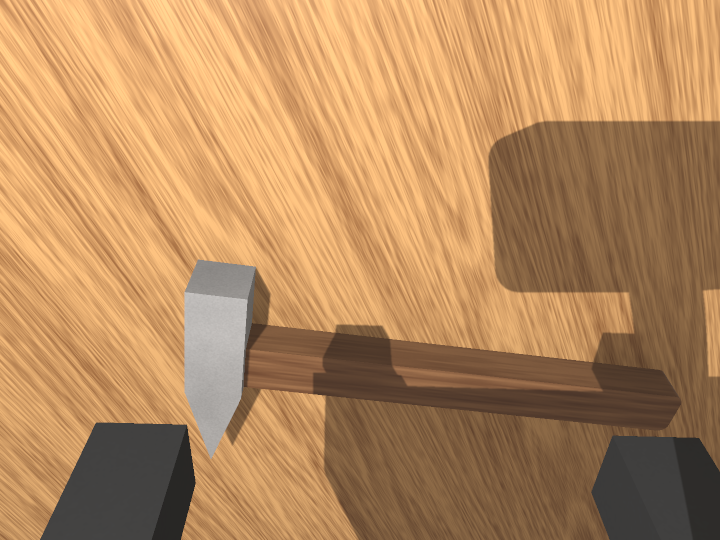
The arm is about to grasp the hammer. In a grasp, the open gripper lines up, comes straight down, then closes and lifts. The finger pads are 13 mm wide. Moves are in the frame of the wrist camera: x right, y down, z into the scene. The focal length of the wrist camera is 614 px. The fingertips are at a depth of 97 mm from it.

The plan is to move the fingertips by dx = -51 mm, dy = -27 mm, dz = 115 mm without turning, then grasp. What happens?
It's held firmly, and lifts cleanly.

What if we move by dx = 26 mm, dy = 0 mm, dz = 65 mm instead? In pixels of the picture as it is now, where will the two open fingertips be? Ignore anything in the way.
(359, 379) and (603, 386)
